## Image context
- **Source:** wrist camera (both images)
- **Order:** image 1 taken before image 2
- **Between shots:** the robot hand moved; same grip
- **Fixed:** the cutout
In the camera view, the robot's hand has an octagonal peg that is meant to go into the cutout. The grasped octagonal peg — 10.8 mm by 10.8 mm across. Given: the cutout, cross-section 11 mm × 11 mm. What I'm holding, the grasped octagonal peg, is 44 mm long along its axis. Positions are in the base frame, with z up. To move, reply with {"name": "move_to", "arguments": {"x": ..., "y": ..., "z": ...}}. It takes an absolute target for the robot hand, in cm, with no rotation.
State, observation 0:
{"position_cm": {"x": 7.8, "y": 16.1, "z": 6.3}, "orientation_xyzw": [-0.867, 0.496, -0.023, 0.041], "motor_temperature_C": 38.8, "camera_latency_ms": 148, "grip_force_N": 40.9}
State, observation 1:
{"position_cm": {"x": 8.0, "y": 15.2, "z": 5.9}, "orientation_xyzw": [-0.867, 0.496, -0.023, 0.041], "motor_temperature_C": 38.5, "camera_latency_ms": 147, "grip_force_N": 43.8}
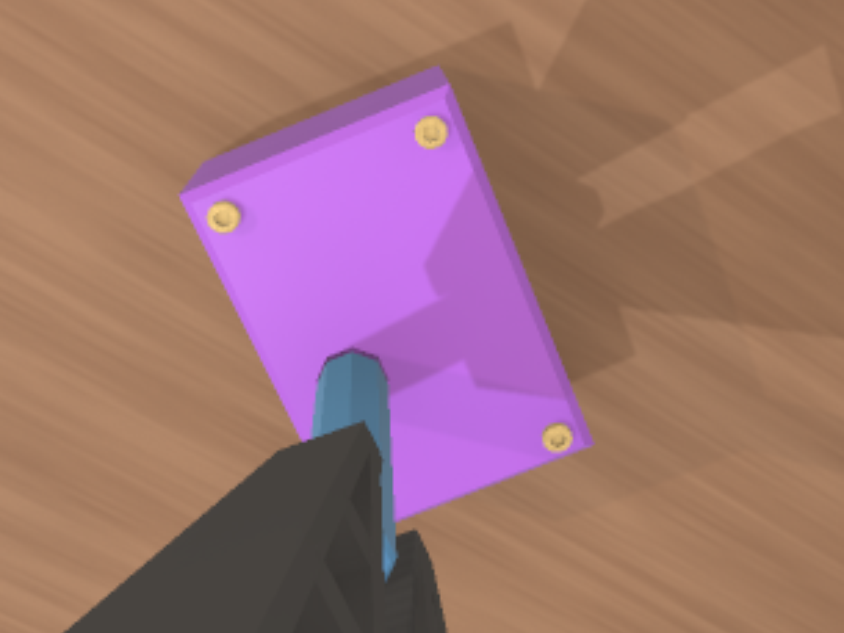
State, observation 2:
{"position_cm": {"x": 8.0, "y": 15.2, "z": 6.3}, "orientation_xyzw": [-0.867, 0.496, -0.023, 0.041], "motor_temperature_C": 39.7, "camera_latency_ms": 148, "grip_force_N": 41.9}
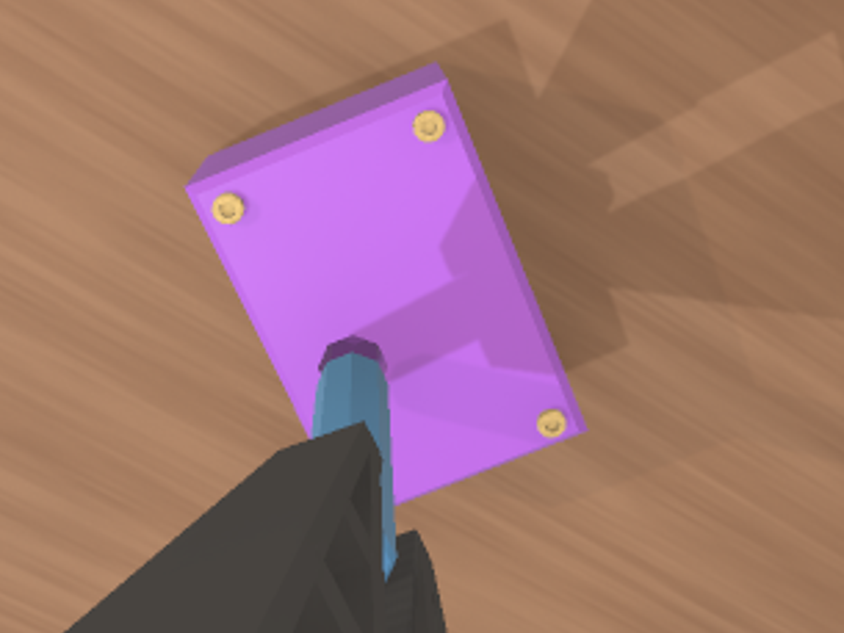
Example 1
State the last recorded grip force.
41.9 N
